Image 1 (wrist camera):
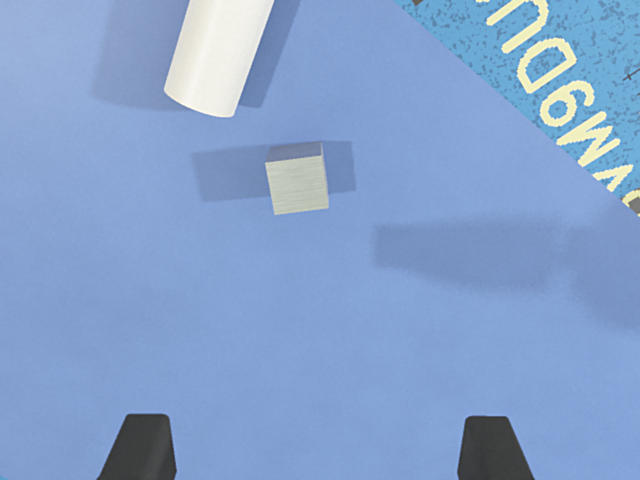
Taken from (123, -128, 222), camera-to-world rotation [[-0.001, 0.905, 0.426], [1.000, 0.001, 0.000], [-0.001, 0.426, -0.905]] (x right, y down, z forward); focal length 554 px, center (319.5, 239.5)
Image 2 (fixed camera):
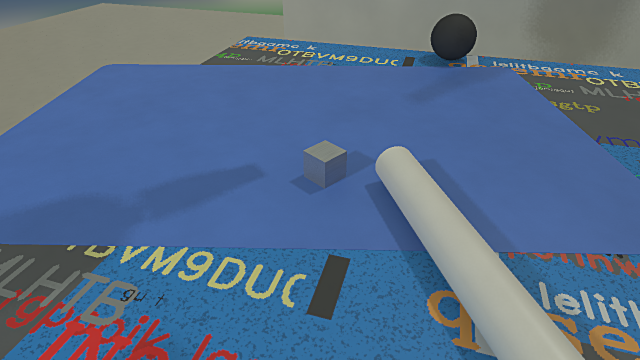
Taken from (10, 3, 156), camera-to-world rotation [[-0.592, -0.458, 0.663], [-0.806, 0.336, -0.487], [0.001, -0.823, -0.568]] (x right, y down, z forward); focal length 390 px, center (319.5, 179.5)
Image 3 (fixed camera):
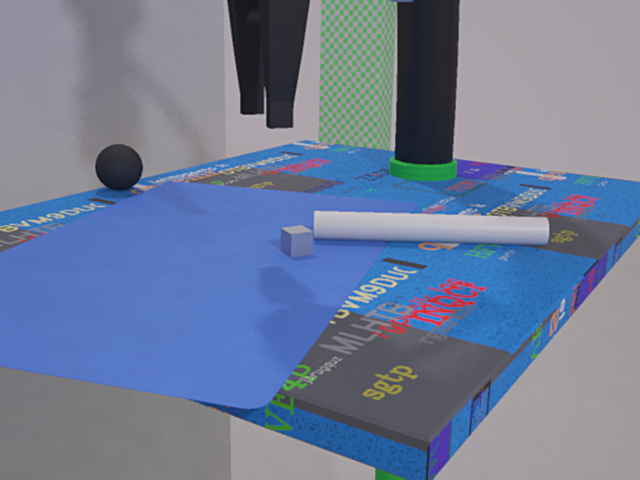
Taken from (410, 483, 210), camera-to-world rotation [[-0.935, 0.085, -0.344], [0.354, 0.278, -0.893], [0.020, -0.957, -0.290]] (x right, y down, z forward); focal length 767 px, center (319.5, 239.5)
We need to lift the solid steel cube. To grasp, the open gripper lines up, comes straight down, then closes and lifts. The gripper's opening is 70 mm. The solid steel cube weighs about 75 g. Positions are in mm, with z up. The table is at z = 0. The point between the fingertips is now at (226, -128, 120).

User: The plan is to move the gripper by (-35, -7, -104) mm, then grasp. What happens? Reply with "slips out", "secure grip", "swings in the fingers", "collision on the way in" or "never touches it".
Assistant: secure grip

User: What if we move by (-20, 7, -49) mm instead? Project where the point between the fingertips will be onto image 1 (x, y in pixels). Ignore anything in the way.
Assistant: (341, 275)

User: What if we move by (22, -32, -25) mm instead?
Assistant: (212, 435)

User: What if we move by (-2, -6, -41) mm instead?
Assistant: (298, 340)

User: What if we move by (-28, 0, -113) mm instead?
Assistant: (318, 182)

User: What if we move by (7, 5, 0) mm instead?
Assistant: (337, 465)

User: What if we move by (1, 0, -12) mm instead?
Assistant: (317, 413)

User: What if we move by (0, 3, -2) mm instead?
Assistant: (330, 439)
